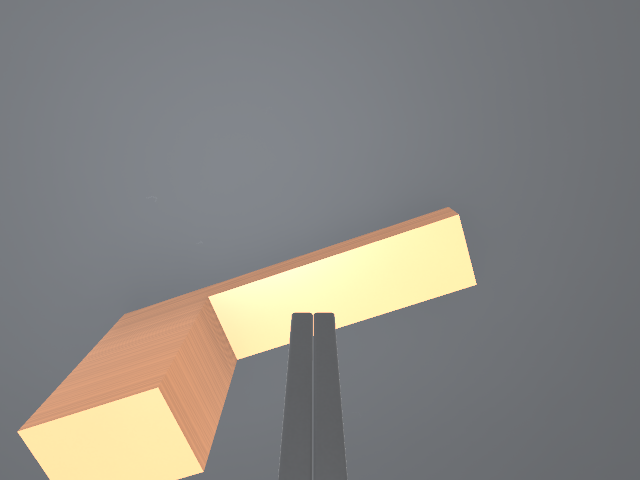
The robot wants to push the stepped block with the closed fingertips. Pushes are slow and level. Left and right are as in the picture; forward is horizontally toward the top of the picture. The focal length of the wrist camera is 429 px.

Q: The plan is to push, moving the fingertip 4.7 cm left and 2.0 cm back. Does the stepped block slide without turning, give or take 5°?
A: Yes

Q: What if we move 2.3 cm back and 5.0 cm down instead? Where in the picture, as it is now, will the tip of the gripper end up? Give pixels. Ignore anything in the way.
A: (313, 322)

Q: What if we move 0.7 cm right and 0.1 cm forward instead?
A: (335, 327)
